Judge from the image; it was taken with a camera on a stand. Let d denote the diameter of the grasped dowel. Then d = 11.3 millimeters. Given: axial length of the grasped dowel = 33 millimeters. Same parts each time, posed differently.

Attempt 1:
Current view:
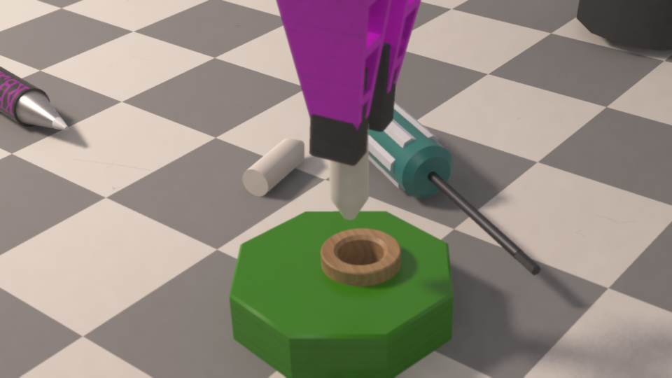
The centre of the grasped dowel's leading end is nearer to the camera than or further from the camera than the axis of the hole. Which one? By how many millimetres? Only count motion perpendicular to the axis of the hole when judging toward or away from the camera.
Nearer, 5 mm
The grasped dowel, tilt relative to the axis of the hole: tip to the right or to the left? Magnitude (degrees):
Left, 0.8°
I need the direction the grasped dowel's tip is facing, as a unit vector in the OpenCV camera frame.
[0.02, 0.87, 0.48]

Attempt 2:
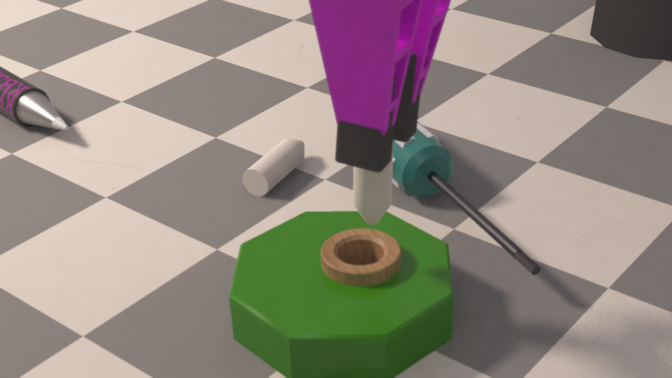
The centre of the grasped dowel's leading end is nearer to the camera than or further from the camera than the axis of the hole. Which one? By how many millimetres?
Nearer, 1 mm
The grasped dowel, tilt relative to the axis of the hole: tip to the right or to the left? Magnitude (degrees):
Left, 1.8°
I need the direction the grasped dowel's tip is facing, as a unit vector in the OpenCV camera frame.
[0.00, 0.85, 0.52]

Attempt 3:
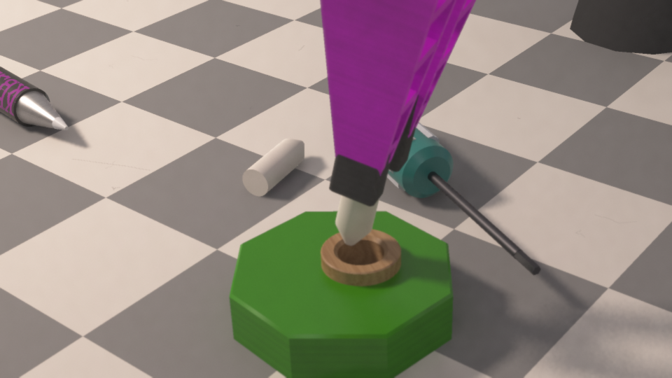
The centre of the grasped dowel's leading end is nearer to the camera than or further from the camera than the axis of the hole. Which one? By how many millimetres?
Further, 3 mm
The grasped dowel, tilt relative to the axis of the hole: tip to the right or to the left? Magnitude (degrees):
Left, 11.7°
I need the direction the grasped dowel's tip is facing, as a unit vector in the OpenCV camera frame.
[-0.17, 0.80, 0.58]

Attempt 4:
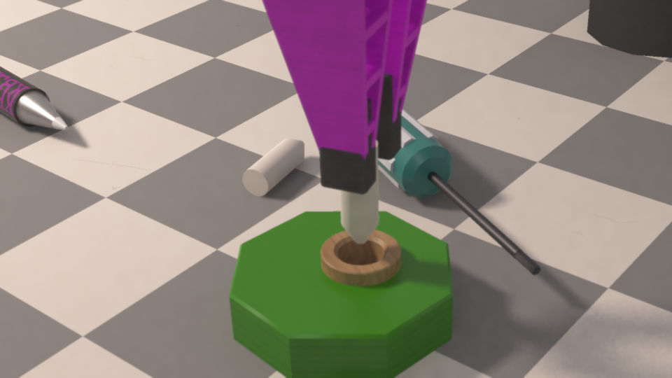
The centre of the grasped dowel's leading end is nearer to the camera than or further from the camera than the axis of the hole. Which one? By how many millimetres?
0 mm
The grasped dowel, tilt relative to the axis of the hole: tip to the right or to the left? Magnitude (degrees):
0.0°
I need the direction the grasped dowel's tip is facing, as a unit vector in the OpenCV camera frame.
[0.03, 0.86, 0.51]

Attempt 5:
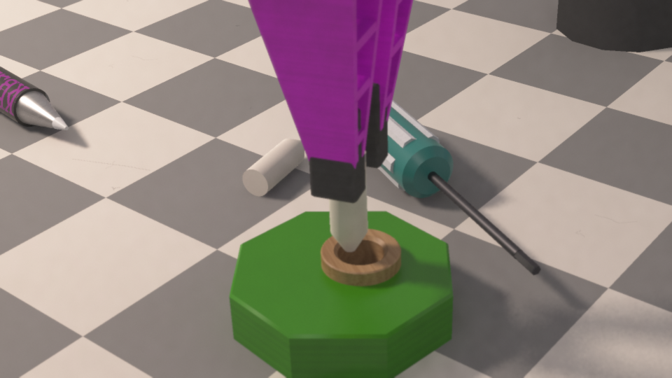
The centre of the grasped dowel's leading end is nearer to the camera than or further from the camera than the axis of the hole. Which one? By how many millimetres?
0 mm
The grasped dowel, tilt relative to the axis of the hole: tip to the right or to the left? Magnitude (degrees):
Right, 0.4°
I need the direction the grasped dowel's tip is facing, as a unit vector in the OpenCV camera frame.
[0.04, 0.86, 0.51]

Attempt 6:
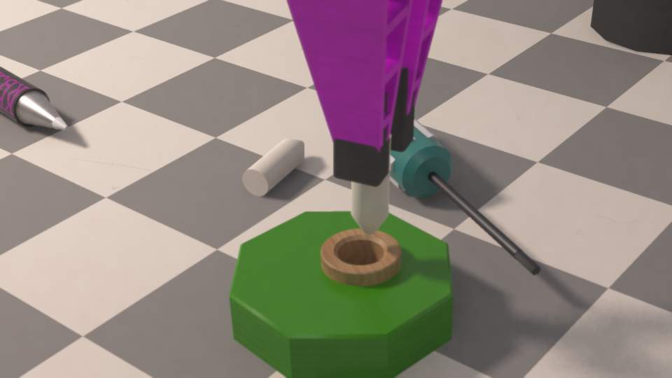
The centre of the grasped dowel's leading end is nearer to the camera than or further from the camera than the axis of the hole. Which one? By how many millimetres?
Further, 2 mm
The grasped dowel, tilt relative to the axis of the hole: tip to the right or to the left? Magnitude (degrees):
Left, 1.7°
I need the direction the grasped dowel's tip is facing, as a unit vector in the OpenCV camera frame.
[0.00, 0.84, 0.54]

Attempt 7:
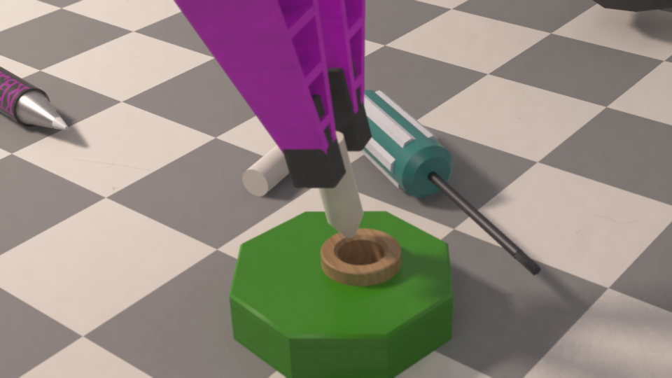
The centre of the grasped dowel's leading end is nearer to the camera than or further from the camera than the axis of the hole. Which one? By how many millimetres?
Further, 5 mm
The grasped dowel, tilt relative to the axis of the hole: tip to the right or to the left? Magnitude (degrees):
Right, 11.6°
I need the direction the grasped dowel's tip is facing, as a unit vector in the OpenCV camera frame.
[0.23, 0.85, 0.48]

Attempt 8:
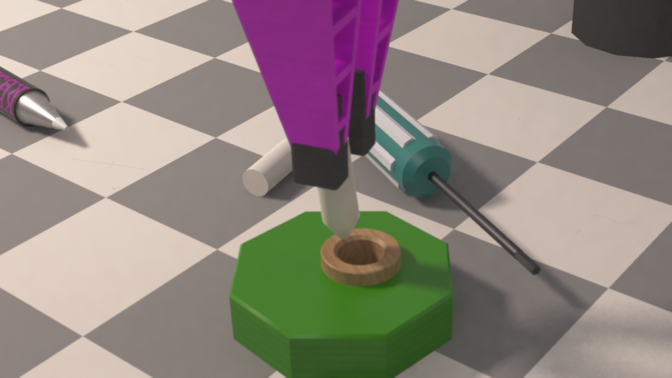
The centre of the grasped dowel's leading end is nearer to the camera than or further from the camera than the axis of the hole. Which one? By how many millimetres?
Further, 1 mm
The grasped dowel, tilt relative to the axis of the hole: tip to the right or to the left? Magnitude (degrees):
Right, 5.9°
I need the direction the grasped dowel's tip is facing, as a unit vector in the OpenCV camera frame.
[0.14, 0.84, 0.52]
